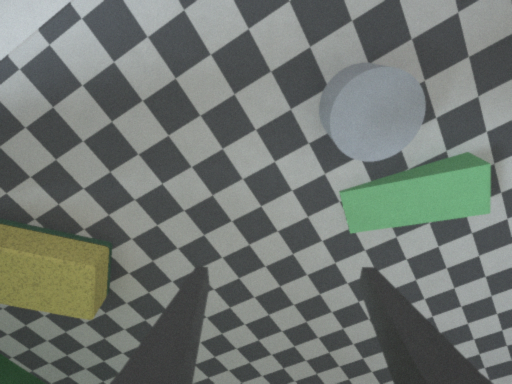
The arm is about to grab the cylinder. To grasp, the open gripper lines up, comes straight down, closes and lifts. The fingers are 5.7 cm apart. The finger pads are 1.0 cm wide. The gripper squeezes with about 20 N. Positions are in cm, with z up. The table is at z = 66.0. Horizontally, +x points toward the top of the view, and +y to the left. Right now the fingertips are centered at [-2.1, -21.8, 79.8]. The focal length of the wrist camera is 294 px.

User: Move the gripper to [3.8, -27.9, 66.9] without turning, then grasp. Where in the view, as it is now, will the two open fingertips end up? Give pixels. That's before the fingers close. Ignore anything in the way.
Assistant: [321, 72] and [406, 72]

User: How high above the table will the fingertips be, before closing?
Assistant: 0.9 cm

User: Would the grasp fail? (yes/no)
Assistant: yes

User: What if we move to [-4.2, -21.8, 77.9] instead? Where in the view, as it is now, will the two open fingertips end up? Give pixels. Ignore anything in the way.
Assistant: [217, 279] and [340, 280]

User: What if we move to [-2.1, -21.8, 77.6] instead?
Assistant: [216, 239] and [344, 239]

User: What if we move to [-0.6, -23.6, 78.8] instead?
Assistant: [256, 225] and [405, 225]

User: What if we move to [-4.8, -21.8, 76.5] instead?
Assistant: [222, 268] and [331, 268]

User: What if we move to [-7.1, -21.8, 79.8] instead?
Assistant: [216, 358] and [342, 359]

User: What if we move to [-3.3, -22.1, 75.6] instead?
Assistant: [227, 234] and [337, 234]

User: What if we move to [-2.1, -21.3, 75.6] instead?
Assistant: [211, 216] and [324, 216]

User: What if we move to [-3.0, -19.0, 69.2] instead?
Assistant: [192, 179] and [272, 179]
